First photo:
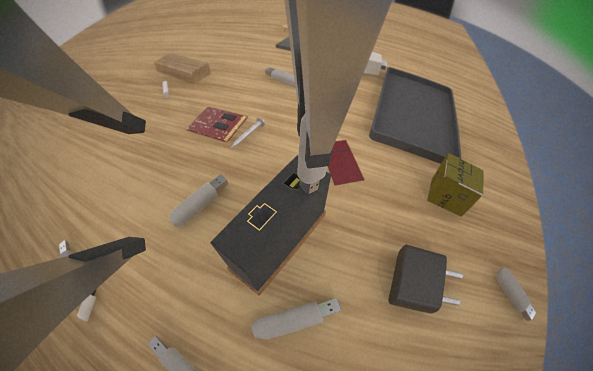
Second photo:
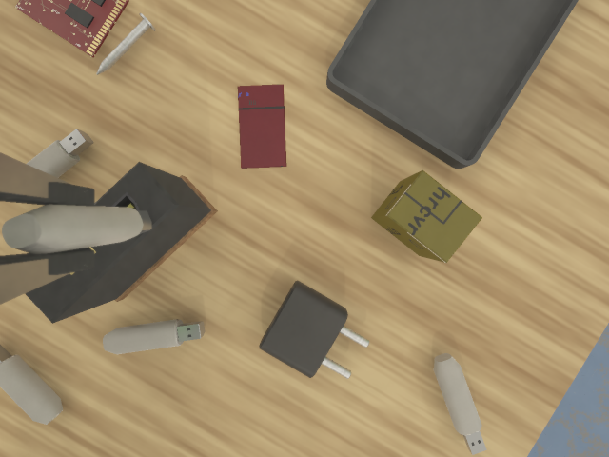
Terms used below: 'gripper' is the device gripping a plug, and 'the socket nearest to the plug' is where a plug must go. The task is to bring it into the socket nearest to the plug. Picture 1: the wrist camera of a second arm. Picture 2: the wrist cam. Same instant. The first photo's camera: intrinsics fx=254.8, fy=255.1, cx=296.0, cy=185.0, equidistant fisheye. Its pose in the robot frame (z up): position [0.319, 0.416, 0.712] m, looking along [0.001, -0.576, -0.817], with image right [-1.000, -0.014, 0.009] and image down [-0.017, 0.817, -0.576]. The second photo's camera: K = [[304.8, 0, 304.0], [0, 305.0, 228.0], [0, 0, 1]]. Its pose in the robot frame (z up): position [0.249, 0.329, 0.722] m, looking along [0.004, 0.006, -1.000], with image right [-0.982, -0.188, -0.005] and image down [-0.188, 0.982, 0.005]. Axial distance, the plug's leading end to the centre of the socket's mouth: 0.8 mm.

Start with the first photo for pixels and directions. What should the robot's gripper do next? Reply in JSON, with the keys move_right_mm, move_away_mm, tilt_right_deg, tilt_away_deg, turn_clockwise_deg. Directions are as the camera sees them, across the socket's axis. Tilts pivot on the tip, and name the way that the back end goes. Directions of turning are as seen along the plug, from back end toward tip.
{"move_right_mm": -7.9, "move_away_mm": 3.4, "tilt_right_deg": -2, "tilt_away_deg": 2, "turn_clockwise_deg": -21}
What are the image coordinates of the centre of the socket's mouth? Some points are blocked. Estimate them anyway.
(294, 181)
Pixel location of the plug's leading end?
(309, 186)
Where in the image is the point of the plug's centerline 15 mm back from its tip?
(312, 169)
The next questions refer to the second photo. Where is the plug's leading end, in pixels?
(141, 223)
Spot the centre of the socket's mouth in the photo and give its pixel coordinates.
(125, 210)
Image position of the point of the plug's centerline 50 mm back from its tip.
(29, 230)
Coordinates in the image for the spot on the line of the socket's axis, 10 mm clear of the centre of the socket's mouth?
(109, 209)
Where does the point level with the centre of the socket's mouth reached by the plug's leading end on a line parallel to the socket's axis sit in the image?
(142, 223)
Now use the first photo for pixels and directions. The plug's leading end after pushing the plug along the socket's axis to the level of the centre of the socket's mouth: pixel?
(309, 187)
